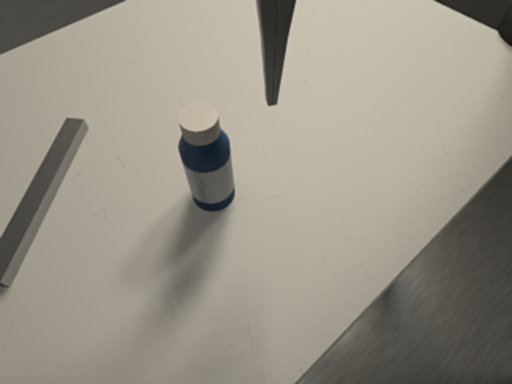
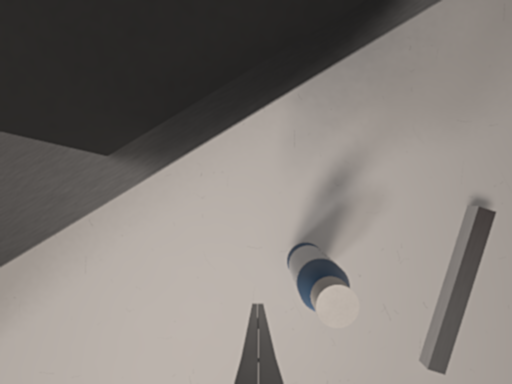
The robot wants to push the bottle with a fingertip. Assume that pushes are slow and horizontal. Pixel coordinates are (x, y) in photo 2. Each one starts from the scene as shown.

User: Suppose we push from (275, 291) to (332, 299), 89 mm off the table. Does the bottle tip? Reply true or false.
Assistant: true

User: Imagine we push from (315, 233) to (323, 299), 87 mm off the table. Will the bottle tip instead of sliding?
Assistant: Yes
